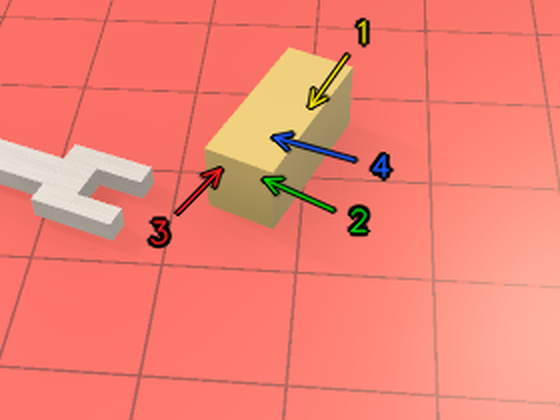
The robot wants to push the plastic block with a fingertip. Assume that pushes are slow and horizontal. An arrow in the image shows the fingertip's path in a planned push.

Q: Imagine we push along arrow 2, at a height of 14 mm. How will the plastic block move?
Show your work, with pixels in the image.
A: The push goes from [333, 210] to [265, 179].
In the image, it goes mostly left.
The center of mass is at [281, 135]. Projected to the push's height, it's at [281, 140].
The push's line passes below the center of mass.
Pushing left, below the center of mass, turns it clockwise.
Answer: It slides, and turns clockwise by about 20° (seen from above).
